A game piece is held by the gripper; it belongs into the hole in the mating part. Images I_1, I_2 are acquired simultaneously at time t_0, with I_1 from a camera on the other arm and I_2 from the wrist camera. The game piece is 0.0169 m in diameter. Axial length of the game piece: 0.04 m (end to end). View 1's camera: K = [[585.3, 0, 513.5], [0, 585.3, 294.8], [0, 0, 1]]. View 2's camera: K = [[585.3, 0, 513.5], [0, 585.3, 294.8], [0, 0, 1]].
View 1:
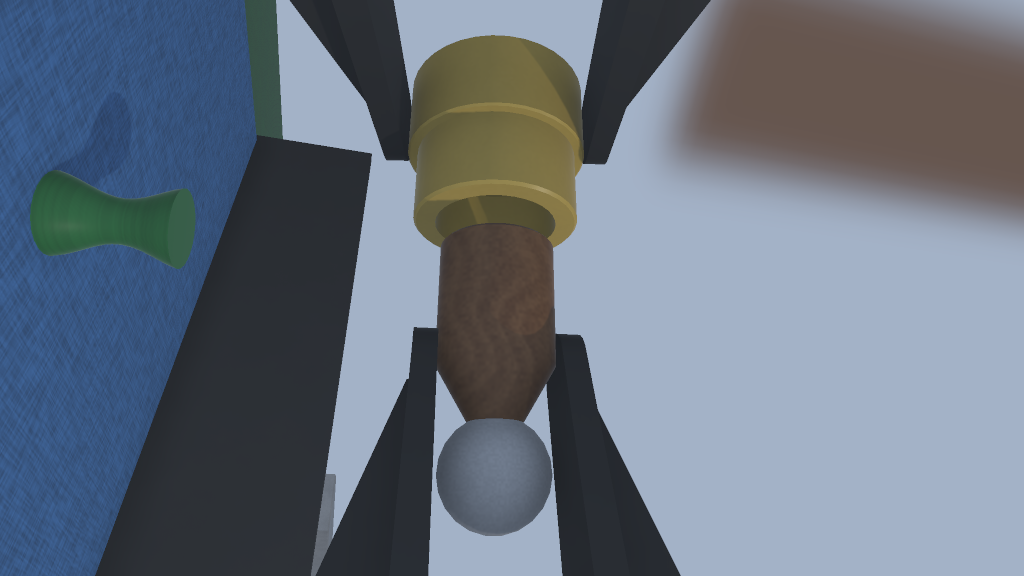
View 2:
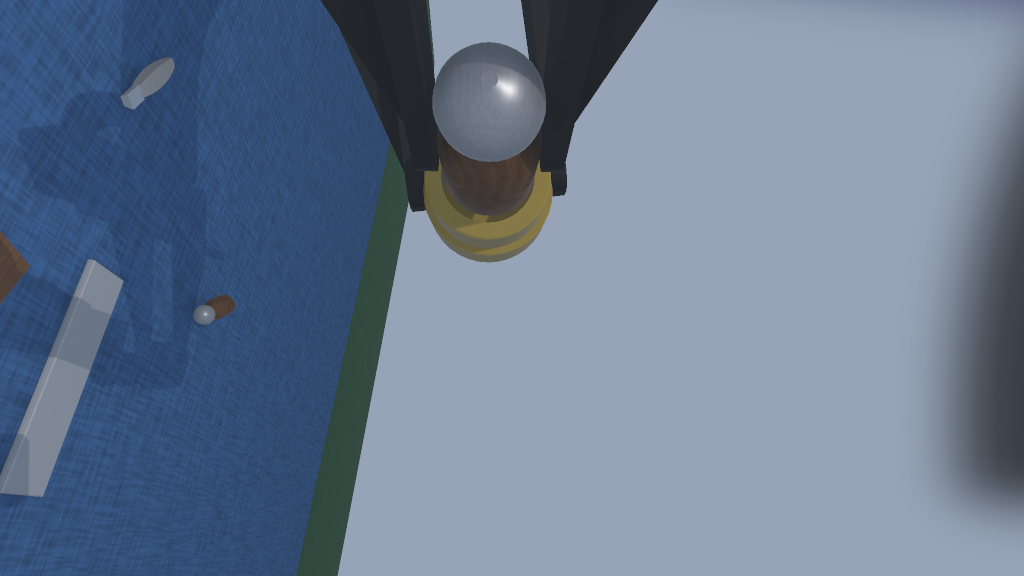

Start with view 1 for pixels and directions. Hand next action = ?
It's lined up and straight, so push it straight in.
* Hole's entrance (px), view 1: (495, 226)
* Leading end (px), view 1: (497, 247)
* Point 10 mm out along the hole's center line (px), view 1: (494, 287)
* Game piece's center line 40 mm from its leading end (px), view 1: (493, 534)
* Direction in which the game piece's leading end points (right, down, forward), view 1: [0.00, -0.93, 0.36]
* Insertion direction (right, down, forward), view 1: [0.00, -0.93, 0.36]
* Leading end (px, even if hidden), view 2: (489, 172)
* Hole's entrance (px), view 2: (487, 176)
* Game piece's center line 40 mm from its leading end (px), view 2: (489, 79)
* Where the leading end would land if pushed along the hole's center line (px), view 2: (489, 177)
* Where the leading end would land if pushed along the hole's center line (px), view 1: (497, 226)
